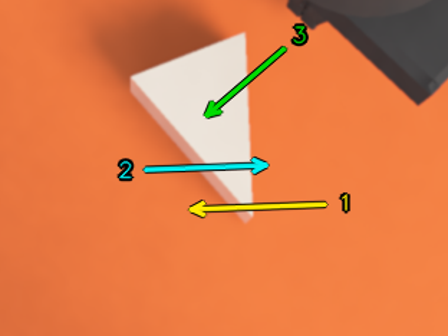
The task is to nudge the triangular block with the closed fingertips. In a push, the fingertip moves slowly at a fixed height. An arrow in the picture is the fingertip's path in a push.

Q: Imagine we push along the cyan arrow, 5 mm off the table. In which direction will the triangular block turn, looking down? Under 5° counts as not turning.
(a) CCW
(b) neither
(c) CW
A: a
